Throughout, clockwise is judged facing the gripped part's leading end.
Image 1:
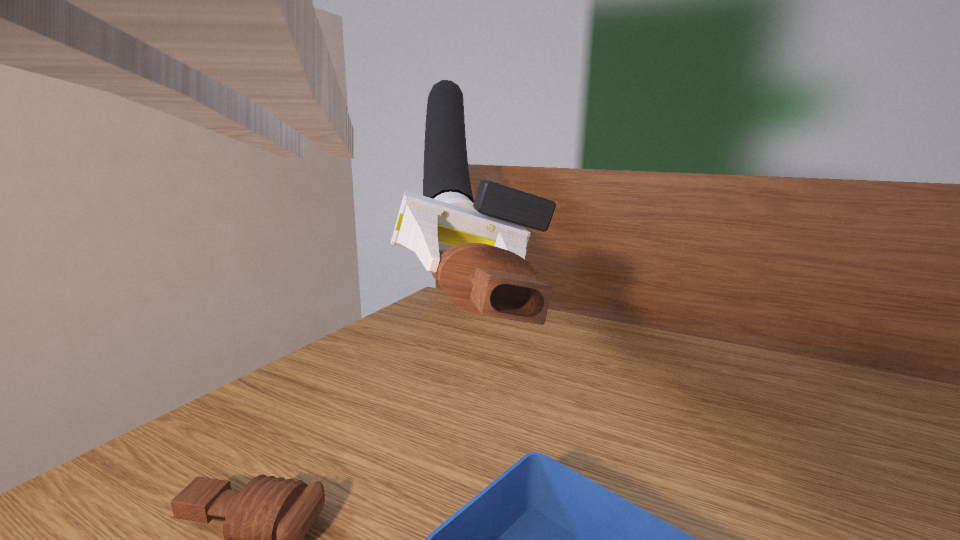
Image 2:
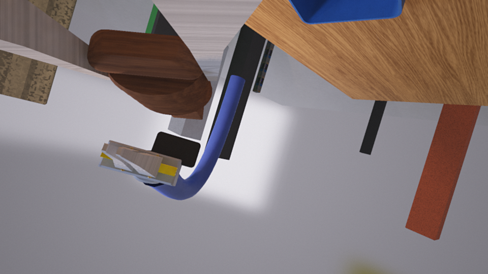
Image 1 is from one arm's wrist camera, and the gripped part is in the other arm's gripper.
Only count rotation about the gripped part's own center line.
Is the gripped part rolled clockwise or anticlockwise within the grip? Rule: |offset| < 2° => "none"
anticlockwise

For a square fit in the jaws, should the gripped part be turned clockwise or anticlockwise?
clockwise

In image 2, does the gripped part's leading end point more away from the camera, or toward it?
away
